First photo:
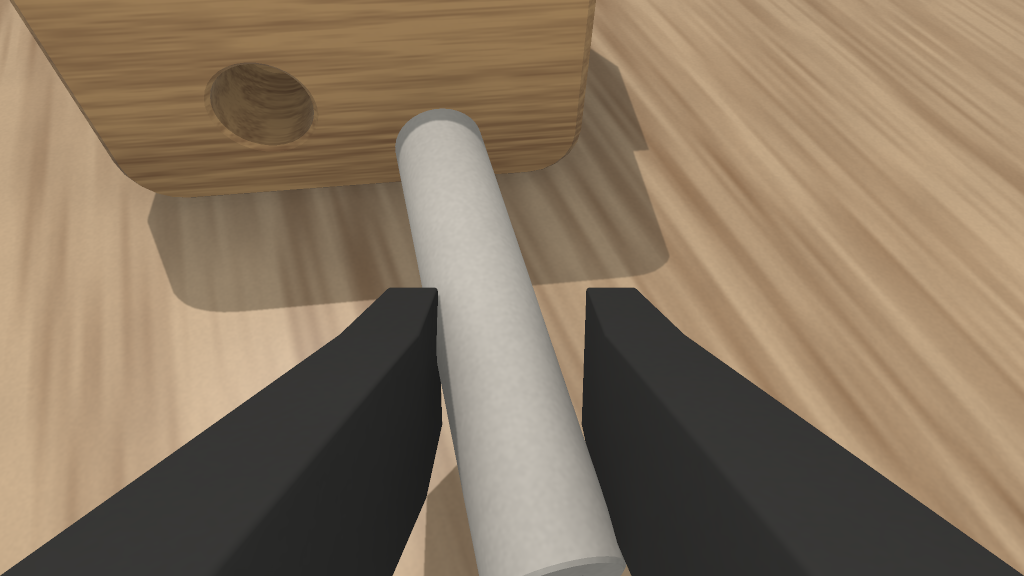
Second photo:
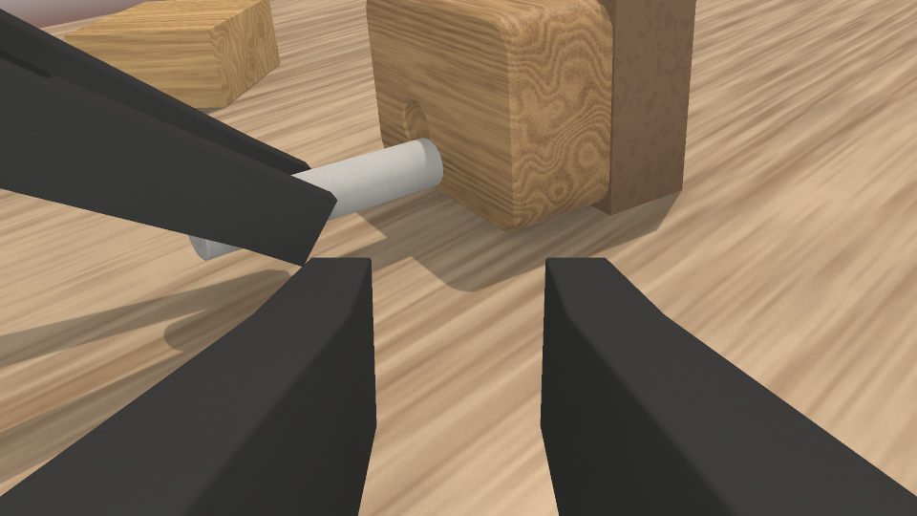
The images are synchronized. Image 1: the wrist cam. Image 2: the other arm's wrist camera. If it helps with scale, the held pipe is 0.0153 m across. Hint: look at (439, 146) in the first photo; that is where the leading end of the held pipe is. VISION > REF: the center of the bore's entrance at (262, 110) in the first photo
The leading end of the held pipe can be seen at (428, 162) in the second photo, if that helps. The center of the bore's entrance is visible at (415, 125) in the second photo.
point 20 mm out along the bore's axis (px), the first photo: (248, 186)
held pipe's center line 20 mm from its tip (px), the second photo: (373, 178)
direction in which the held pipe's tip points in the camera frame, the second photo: [0.79, -0.31, 0.53]
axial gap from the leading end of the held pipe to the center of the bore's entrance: 12.7 mm
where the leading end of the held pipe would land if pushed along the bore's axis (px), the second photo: (463, 152)
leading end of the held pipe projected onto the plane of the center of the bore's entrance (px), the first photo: (435, 101)

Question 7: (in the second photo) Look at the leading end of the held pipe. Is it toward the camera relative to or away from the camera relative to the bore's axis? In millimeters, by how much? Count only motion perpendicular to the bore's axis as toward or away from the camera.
29.0 mm toward

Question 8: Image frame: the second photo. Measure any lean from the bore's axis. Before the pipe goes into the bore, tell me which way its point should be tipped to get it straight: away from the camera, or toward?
Toward

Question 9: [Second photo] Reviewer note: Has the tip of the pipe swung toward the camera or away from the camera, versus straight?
The tip has swung 7° away from the camera.
